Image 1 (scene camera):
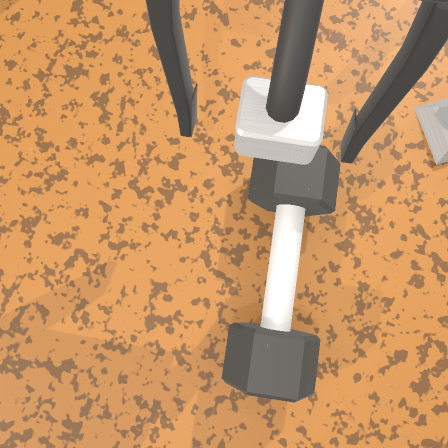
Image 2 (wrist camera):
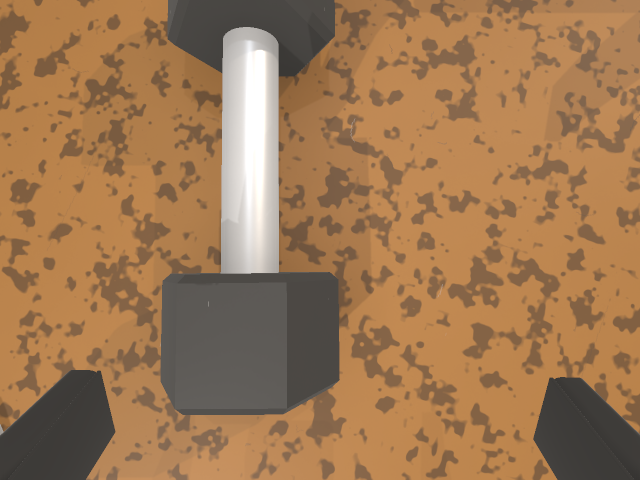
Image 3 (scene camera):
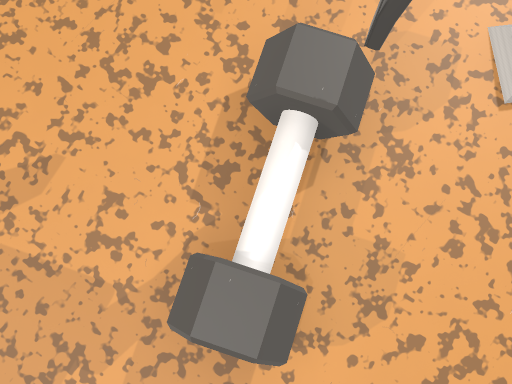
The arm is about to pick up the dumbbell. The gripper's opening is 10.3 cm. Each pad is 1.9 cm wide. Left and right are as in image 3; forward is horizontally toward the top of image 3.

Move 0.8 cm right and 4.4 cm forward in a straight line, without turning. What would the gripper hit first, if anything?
Nothing
